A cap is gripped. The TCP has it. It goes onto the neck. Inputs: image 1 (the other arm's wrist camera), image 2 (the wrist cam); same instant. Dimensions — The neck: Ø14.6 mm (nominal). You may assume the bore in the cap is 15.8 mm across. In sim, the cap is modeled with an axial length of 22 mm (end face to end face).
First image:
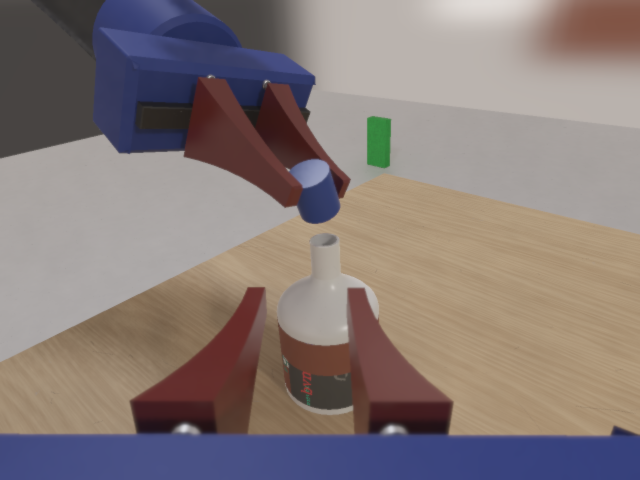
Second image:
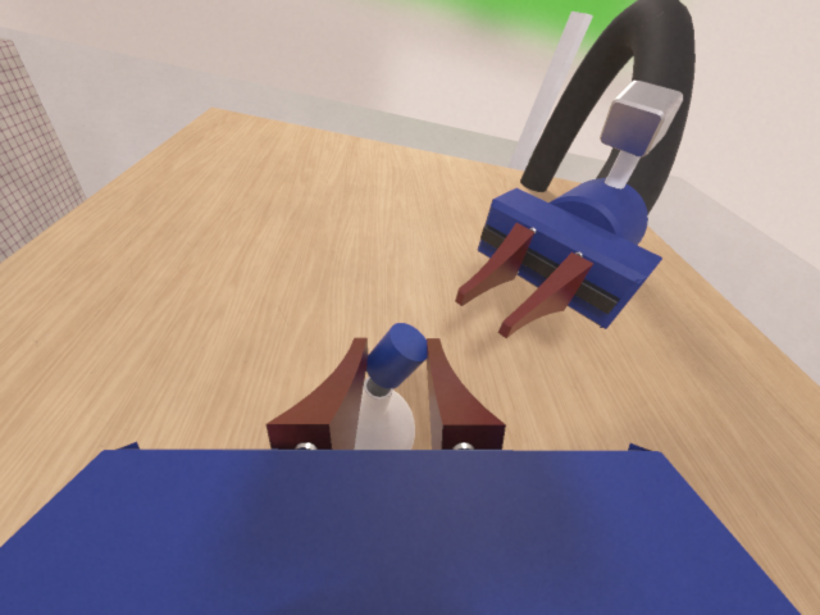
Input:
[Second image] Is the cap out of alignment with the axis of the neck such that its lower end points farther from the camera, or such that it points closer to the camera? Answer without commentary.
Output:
Closer
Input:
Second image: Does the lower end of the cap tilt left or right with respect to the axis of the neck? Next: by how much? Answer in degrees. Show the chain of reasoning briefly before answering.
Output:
Lower end at [384, 369]
20 mm back along its center line: [407, 343]
If it were straight, that would be at [391, 341]
The difference has a component of 16.4 px right
At about 2.43 px/mm, that's 16.4 / 2.43 = 6.7 mm
Its top leans asin(6.7 / 20) = 20° that way, so its lower end points left
Answer: 20° left
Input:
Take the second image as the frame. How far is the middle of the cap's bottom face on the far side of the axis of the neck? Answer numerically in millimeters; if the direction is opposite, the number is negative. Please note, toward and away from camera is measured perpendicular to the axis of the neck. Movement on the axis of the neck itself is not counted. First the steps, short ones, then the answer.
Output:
The second image: lower end at [384, 369], neck at [378, 385]
The first image: lower end at [320, 209], neck at [324, 239]
Let g be the gap along the axis, d the offset away from the second image's camera, and s the offset to the right in the second image
s ≈ 0.4 mm
In the second image it looks 7.3 mm out along the axis: 0.55 g + 0.83 d = 7.3
In the first image it looks 14.3 mm out along the axis: 0.88 g - 0.39 d - 0.27 s = 14.3
Solving: g = 15.7 mm, d = -1.6 mm
Answer: -1.6
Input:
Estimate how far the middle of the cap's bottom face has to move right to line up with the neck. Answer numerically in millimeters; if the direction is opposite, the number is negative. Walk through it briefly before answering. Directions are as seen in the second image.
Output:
Lower end at [384, 369], neck at [378, 385]
Gap along the axis ≈ 15.6 mm
Pushed straight on, it lands at [378, 388]
Its miss has a component of 0.8 px right
Scale that way ≈ 2.08 px/mm
Offset = 0.8 / 2.08 = 0.4 mm
Answer: -0.4
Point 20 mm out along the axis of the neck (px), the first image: [322, 201]
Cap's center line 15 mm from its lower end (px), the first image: [311, 185]
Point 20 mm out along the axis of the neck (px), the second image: [385, 360]
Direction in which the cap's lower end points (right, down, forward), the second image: [-0.54, 0.64, 0.54]
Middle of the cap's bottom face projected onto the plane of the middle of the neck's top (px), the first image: [321, 238]
